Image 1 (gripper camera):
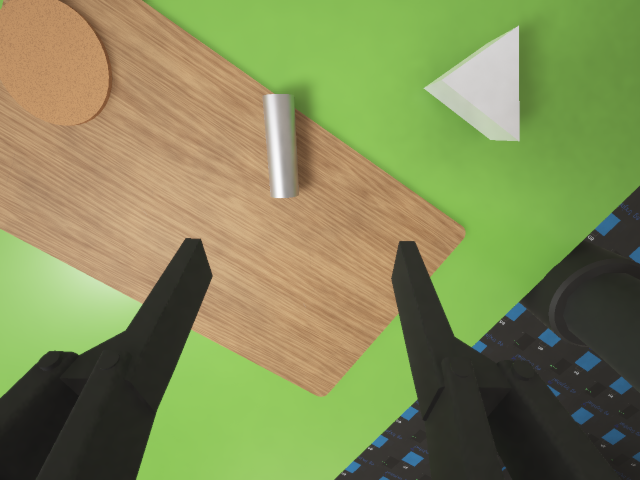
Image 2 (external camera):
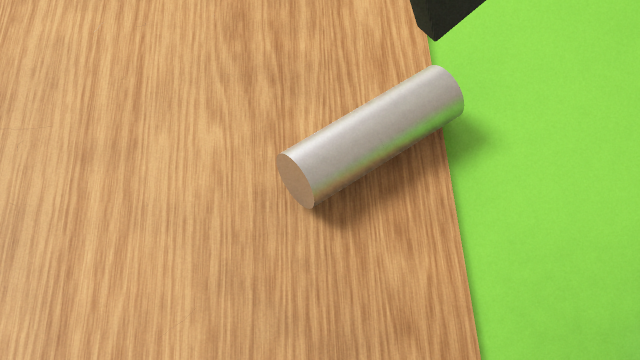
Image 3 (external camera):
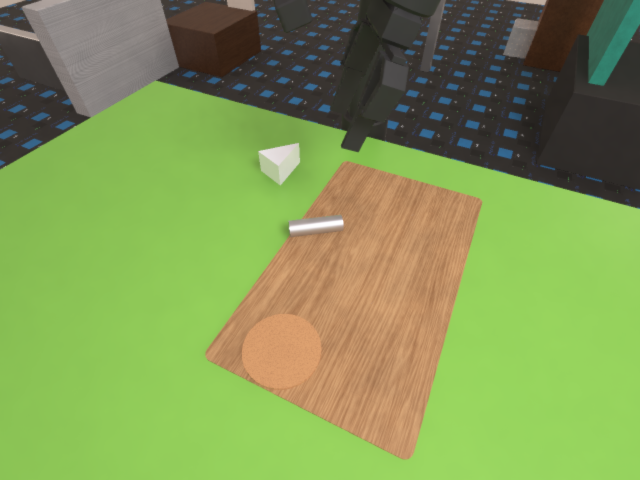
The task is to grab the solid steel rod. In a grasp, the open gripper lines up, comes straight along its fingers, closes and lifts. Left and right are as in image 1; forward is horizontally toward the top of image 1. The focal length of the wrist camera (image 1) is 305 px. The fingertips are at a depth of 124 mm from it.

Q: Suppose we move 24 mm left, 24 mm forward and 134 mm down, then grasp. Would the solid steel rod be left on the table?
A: No.

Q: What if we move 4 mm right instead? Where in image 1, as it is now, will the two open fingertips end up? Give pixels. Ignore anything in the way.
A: (218, 258) and (406, 261)

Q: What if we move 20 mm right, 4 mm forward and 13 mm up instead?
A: (247, 261) and (459, 264)

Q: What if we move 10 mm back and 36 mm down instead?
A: (234, 250) and (378, 252)

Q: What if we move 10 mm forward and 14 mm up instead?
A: (189, 246) and (405, 249)

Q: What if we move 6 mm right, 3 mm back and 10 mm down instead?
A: (229, 256) and (402, 258)

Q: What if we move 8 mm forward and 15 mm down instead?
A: (217, 228) and (389, 230)
